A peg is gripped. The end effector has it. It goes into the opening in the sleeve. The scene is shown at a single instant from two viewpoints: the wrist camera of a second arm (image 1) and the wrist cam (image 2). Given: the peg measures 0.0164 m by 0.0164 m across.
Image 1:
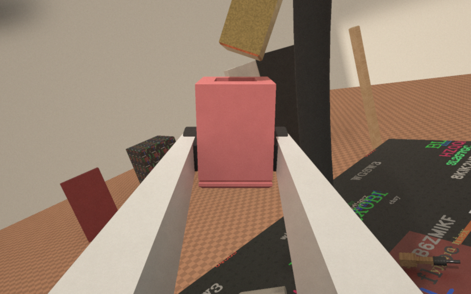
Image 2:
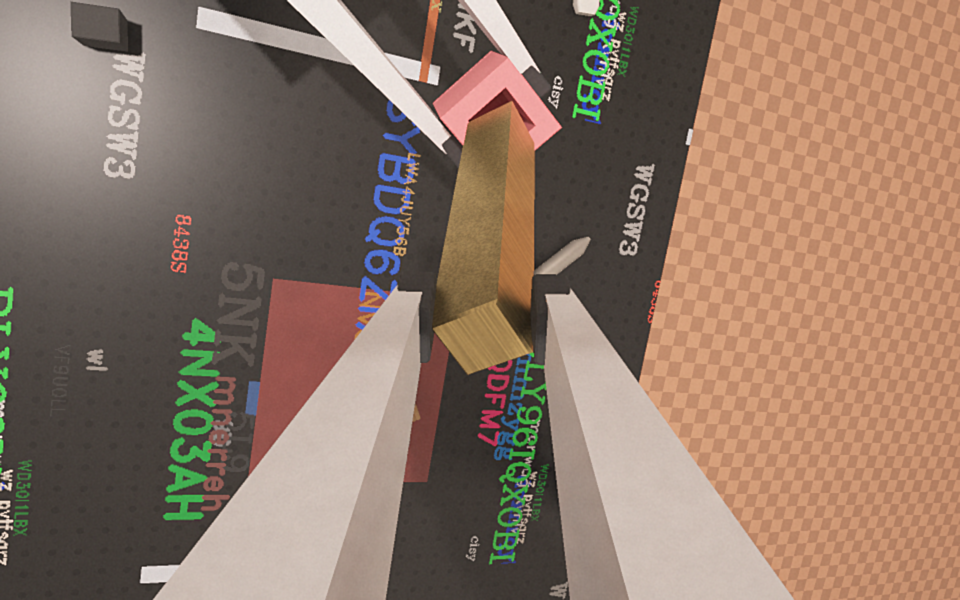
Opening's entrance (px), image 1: (235, 79)
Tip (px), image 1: (241, 53)
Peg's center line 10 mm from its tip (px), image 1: (249, 28)
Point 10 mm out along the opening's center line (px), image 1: (235, 54)
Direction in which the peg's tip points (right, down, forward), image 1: [-0.32, 0.93, 0.19]
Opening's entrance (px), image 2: (502, 123)
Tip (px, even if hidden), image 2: (501, 132)
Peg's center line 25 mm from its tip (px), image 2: (497, 168)
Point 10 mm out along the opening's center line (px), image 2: (506, 127)
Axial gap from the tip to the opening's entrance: 10.6 mm
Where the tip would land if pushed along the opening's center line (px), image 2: (496, 127)
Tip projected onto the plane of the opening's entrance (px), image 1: (241, 79)
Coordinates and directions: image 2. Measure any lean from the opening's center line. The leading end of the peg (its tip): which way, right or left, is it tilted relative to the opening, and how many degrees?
Right, 11°
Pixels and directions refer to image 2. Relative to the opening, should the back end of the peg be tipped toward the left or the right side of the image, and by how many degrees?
Toward the right side, 11 degrees
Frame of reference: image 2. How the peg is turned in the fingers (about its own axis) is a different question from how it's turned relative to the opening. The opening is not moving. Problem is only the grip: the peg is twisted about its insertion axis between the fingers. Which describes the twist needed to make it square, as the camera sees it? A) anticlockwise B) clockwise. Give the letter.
B
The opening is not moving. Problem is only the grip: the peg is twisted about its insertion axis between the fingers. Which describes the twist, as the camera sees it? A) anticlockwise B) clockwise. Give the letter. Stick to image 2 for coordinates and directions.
A
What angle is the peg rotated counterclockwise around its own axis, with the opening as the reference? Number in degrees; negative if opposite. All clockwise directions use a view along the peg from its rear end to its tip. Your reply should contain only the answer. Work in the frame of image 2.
-10
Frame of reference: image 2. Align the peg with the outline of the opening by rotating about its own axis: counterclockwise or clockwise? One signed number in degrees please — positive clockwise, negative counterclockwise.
-10
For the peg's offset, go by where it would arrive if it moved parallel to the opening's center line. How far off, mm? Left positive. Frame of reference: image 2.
1.9 mm
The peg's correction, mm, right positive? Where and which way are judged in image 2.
1.9 mm
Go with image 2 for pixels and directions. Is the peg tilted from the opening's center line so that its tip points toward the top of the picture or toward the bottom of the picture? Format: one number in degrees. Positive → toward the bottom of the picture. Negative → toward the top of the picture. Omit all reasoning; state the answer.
-16
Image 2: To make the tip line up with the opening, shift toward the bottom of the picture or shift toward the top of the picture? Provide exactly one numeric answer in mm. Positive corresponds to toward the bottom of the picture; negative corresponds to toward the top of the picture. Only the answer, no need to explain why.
-1.4
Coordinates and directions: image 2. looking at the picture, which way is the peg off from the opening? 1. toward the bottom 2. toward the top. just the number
1
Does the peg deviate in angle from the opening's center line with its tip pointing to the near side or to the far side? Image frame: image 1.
Near side
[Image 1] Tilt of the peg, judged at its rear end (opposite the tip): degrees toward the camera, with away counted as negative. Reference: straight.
-6°
